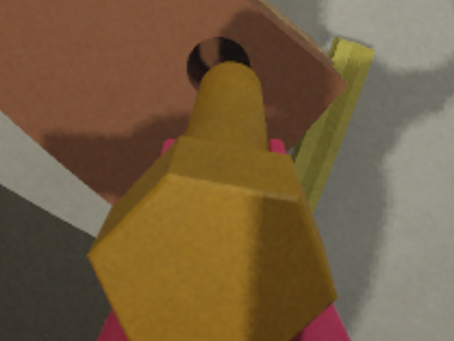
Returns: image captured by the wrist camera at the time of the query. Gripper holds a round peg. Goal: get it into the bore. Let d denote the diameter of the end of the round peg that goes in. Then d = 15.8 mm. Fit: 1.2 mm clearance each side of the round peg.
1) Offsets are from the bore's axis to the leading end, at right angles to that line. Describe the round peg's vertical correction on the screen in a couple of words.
Move it up

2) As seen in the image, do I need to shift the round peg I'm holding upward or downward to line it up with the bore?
upward

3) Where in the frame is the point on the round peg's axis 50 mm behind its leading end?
(224, 155)

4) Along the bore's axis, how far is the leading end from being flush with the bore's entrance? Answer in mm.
Can't tell exactly from nearly end-on: roughly 9 to 29 mm. A look from the side would help.

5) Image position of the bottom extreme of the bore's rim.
(218, 98)

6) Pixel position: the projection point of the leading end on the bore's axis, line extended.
(217, 84)

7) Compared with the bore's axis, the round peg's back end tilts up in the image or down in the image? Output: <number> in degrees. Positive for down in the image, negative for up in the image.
0

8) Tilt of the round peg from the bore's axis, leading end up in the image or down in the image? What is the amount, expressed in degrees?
0°

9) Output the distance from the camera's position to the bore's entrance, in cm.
18.8 cm

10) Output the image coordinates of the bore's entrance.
(218, 68)

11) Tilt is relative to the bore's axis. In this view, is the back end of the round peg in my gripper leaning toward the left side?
Yes

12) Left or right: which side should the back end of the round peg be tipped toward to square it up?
Right

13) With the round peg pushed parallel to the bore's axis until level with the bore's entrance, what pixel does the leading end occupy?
(229, 74)

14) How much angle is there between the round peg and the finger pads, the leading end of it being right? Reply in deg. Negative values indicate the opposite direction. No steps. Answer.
2

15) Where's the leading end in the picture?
(230, 92)
